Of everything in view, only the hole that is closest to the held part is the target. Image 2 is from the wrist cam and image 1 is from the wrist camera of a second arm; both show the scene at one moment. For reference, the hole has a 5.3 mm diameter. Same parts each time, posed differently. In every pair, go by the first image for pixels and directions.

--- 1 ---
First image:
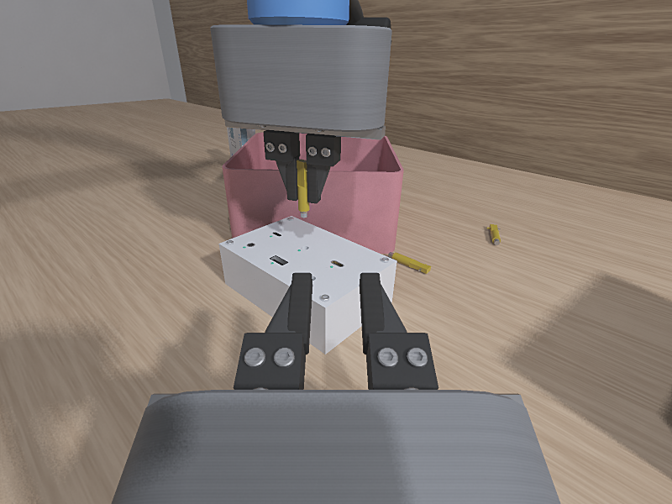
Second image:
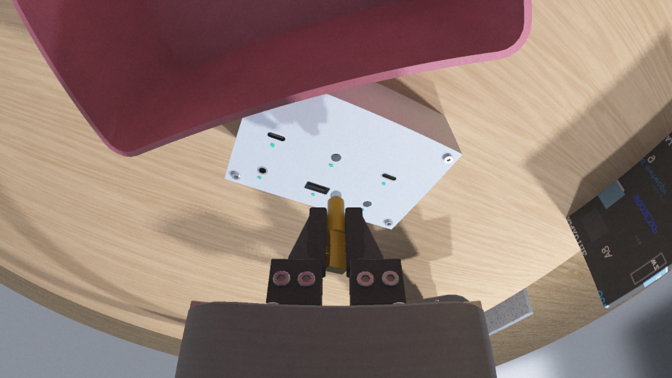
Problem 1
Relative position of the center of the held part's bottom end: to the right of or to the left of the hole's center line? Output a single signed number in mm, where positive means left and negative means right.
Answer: 0.0
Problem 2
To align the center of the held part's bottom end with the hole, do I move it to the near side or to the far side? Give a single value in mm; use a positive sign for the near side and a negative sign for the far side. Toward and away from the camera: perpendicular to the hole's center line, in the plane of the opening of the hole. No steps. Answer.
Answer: 0.0
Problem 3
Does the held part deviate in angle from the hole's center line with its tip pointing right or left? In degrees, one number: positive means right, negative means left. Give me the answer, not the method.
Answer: 0
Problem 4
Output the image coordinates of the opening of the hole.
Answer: [305, 247]
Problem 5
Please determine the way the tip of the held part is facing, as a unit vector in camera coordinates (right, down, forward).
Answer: [-0.02, 0.87, 0.49]
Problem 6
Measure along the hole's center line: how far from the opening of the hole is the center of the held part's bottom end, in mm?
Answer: 23.8 mm

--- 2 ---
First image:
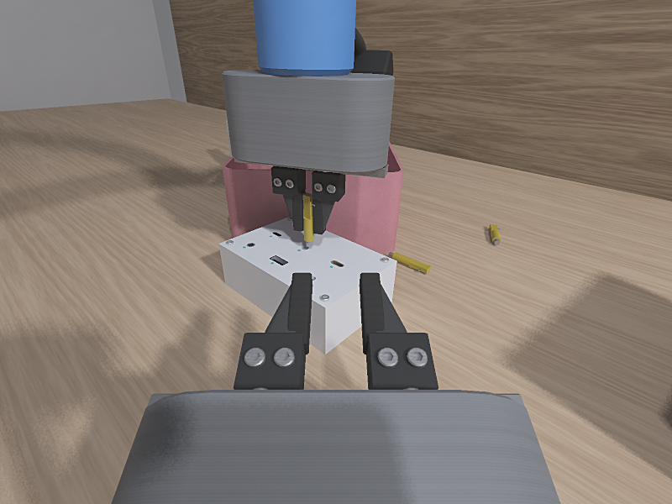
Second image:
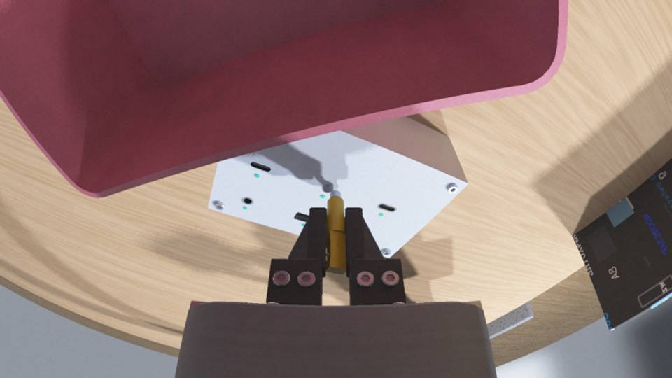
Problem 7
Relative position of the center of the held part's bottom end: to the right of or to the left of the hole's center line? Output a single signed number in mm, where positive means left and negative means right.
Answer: -3.1
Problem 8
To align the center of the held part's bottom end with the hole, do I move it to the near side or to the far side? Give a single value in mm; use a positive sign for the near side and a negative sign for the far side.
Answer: -1.5
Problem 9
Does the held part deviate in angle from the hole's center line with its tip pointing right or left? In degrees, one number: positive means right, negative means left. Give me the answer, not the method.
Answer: 0
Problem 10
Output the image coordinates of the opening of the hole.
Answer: [305, 247]
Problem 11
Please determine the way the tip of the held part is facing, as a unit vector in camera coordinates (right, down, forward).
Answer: [-0.02, 0.86, 0.51]
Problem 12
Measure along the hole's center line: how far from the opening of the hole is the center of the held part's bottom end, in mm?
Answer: 2.7 mm
